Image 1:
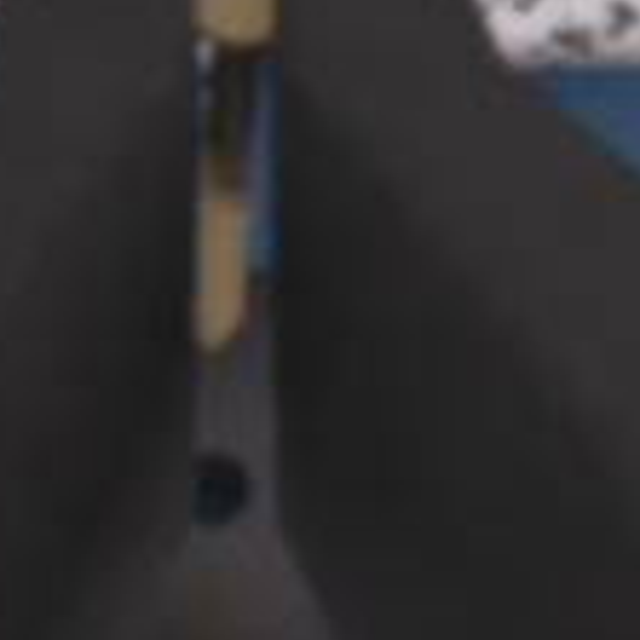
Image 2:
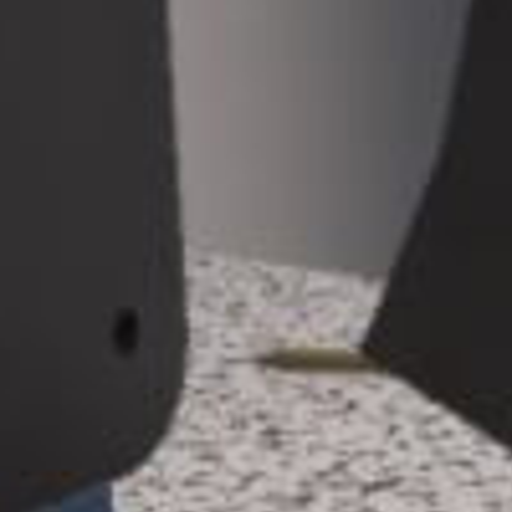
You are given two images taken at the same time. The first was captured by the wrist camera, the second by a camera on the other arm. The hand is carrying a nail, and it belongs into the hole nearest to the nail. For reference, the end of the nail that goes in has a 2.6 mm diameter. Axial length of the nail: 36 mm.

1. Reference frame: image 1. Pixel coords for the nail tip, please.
(212, 345)
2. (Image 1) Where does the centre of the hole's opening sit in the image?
(213, 488)
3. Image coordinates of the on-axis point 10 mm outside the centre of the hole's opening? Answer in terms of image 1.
(212, 416)
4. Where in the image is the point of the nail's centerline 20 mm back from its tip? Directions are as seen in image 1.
(226, 168)
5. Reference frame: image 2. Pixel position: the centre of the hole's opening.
(126, 332)
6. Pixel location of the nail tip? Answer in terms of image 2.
(250, 359)
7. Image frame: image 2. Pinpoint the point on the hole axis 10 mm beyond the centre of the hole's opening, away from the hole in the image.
(210, 336)
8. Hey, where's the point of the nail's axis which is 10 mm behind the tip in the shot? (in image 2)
(336, 362)
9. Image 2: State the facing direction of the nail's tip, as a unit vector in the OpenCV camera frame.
[-0.85, 0.00, 0.53]
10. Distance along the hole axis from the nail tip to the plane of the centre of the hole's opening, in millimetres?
14.5 mm
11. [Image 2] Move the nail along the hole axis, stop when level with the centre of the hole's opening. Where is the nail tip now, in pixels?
(127, 353)
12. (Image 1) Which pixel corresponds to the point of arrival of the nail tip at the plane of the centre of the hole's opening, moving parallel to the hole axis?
(213, 453)
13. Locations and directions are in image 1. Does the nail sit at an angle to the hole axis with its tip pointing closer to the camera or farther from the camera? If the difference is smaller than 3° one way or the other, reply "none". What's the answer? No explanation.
none
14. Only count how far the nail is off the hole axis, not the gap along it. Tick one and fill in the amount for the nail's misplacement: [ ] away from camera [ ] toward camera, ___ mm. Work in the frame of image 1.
Away from camera, 2.2 mm
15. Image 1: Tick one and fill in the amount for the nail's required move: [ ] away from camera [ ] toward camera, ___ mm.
Toward camera, 2.2 mm
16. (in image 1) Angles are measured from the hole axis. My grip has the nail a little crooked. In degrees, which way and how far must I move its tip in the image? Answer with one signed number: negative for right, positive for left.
-3°
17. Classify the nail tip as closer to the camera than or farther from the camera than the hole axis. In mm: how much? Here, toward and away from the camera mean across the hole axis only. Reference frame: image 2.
0.4 mm farther
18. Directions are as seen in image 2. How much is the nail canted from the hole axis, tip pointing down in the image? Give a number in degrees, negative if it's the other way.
1
